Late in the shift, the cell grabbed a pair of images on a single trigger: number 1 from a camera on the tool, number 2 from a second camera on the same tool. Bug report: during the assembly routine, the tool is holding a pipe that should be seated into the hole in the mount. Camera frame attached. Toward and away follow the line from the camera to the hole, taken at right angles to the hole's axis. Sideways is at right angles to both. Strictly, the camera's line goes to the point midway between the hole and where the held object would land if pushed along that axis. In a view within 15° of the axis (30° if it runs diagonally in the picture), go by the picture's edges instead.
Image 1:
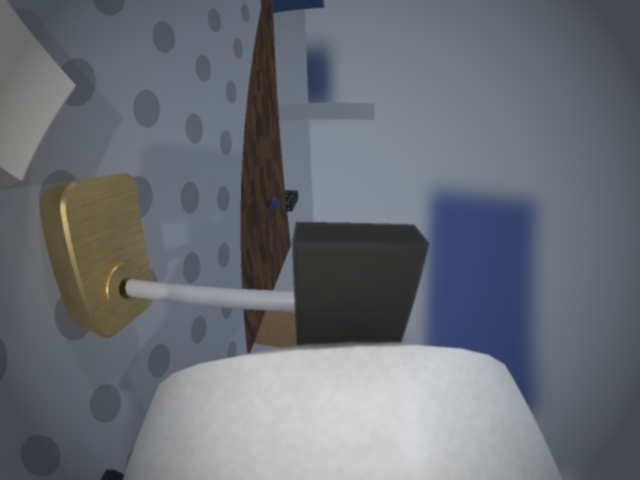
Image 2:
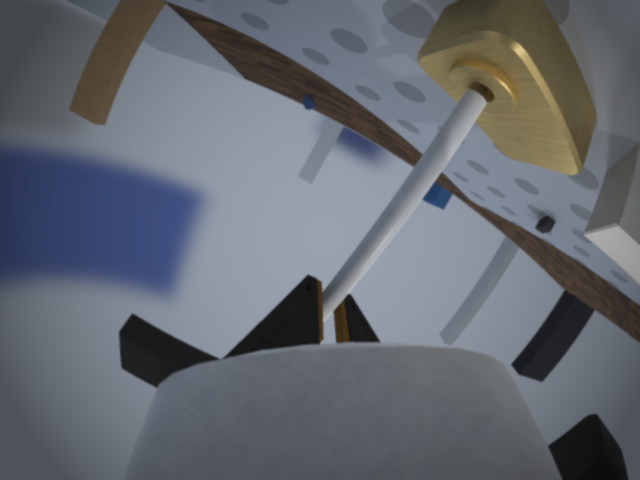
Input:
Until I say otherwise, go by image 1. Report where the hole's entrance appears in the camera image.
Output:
(126, 288)

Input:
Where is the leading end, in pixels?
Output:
(130, 287)

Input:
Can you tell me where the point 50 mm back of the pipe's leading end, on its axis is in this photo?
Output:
(236, 298)

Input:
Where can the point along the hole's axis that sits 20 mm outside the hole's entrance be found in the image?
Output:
(157, 296)

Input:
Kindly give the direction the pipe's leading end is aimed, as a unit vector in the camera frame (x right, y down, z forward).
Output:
[-1.00, -0.02, -0.03]

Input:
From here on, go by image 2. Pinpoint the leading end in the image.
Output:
(476, 97)

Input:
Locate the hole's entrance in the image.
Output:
(480, 92)

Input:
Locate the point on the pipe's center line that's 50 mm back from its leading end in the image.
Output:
(385, 227)

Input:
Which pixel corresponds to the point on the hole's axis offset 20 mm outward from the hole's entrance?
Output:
(454, 145)

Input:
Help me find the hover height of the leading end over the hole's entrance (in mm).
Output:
2 mm

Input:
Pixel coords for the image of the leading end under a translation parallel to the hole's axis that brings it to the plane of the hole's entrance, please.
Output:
(478, 92)

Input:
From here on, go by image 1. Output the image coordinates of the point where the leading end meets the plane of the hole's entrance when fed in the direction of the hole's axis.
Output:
(128, 287)

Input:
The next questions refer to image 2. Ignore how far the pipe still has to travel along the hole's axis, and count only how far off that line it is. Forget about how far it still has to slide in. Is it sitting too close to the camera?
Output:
No

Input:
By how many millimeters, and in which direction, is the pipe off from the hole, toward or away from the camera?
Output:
1 mm away from the camera

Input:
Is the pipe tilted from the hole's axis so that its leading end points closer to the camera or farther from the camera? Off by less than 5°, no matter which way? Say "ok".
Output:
closer

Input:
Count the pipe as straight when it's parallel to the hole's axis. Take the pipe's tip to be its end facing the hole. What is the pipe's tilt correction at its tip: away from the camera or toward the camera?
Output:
The tip needs 6° away from the camera.

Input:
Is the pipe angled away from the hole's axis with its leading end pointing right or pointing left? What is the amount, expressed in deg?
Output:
right, 6°

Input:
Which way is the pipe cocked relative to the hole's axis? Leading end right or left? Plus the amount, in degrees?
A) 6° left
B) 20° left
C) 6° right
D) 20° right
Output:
C
